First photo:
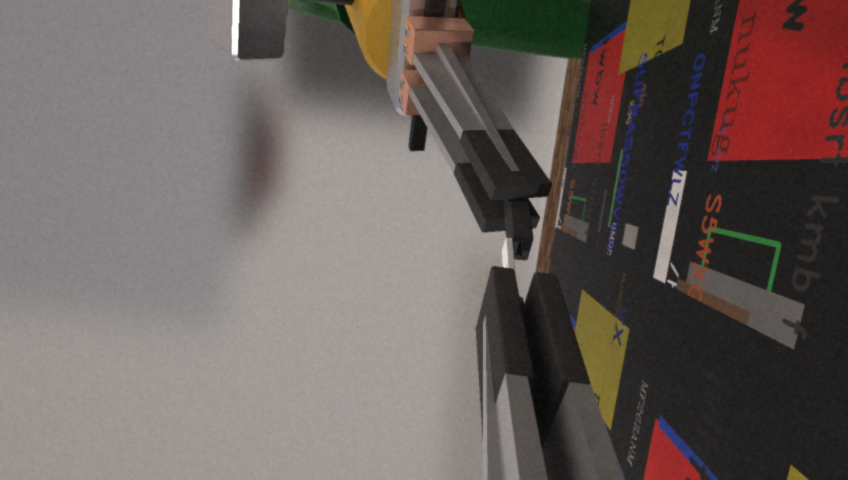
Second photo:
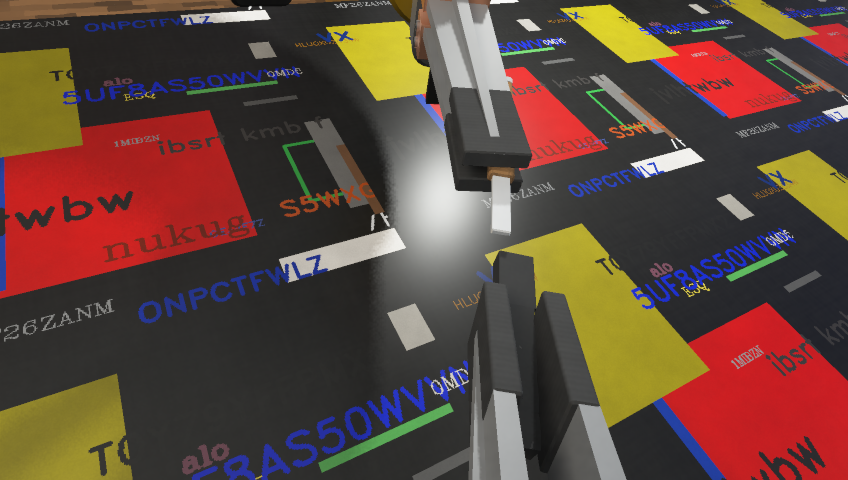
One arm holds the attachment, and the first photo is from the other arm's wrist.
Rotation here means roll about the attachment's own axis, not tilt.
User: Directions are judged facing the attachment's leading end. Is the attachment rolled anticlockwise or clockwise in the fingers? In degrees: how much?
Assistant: Anticlockwise, 3 deg

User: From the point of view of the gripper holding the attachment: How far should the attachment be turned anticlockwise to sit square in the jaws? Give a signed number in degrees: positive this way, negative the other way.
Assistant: 3
